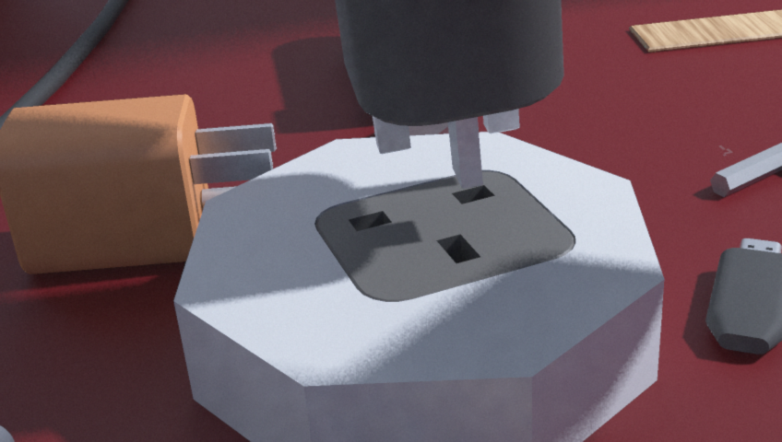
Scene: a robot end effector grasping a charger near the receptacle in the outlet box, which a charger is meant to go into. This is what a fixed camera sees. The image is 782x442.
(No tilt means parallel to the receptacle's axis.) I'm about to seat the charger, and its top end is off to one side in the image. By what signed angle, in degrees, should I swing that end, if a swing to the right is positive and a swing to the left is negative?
3°
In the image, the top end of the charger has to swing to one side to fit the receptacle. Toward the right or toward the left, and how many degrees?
Toward the right, 3°
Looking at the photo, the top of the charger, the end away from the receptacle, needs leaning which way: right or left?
right
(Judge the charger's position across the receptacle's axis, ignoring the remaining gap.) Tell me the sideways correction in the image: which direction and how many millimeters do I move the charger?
Left, 4 mm
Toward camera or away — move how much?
9 mm toward the camera.
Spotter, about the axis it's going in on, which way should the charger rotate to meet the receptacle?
Counterclockwise
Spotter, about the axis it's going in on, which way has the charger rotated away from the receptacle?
Clockwise
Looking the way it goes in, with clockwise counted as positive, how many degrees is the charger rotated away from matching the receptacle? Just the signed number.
+12
